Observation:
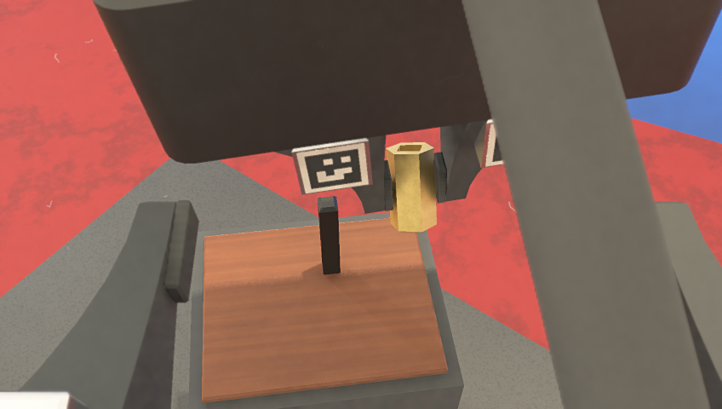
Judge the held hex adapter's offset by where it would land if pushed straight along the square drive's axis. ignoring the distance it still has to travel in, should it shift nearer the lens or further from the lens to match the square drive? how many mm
further from the lens, 15.0 mm
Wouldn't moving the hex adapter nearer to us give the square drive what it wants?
No
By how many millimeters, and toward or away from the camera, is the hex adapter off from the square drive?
15.0 mm toward the camera.
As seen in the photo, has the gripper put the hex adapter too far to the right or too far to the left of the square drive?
It has put it too far to the right.
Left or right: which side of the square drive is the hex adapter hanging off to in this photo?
right
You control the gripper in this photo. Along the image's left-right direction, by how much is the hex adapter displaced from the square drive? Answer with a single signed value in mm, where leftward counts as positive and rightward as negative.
-27.1 mm
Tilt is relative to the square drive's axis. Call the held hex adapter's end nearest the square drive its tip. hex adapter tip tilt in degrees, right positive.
5
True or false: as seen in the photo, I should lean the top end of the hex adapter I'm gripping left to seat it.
False
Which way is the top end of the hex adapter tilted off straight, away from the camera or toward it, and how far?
Away from the camera, 31 degrees
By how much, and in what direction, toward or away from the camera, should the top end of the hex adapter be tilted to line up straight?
31° toward the camera
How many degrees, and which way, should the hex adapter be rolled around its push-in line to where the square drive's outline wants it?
19° counterclockwise.
